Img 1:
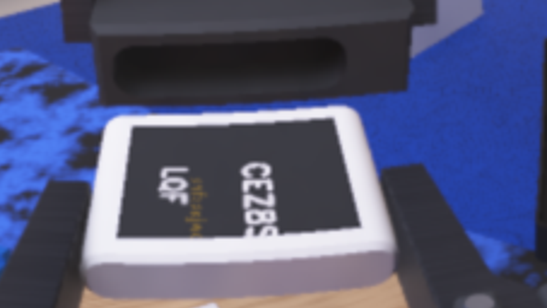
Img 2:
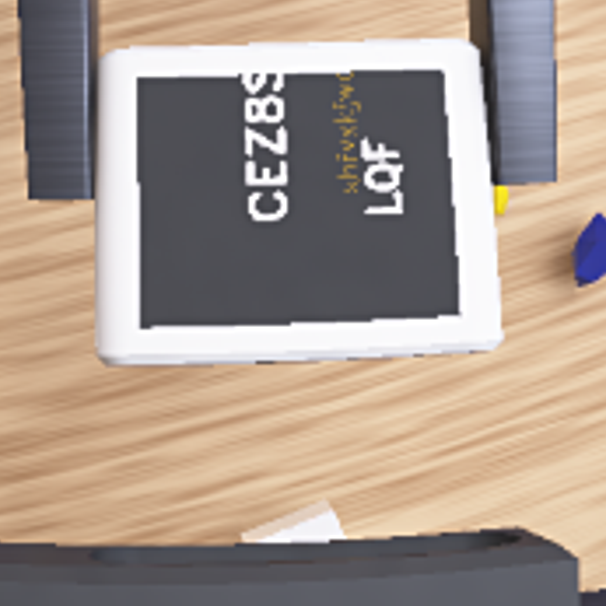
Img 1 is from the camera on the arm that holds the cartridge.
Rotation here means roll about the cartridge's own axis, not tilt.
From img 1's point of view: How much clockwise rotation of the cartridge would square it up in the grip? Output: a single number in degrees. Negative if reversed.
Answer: 0.0
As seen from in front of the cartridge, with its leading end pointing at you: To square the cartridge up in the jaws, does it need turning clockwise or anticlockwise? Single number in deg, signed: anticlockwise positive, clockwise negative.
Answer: 0.0
